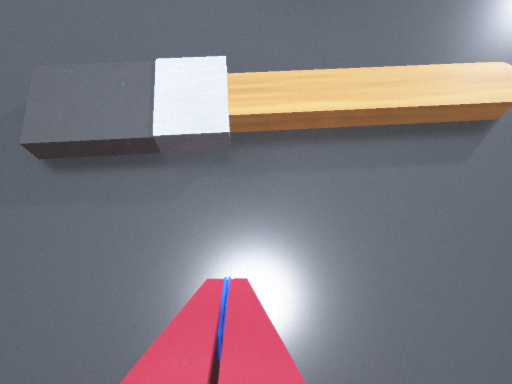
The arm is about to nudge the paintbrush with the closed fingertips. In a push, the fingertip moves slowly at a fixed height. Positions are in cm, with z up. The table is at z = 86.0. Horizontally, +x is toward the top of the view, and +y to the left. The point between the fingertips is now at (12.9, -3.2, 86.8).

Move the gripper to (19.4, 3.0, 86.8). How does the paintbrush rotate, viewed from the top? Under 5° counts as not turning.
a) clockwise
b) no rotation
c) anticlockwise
a
